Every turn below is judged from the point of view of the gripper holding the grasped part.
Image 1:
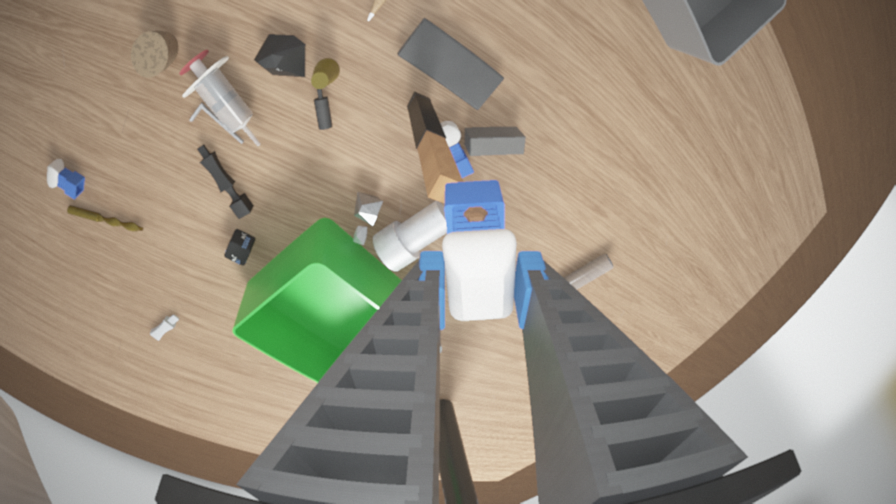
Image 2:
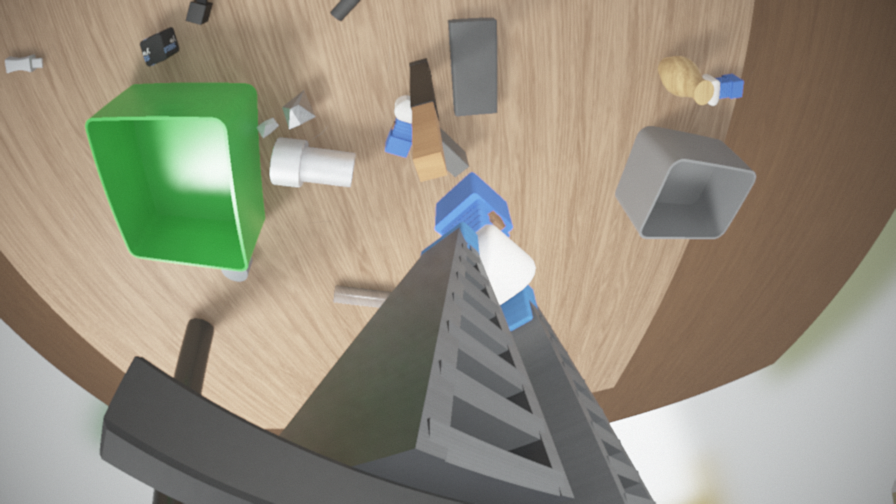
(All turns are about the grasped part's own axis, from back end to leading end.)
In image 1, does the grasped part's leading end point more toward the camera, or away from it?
Away

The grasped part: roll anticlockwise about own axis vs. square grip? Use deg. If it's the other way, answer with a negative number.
5

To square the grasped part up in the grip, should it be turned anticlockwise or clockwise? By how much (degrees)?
5° clockwise
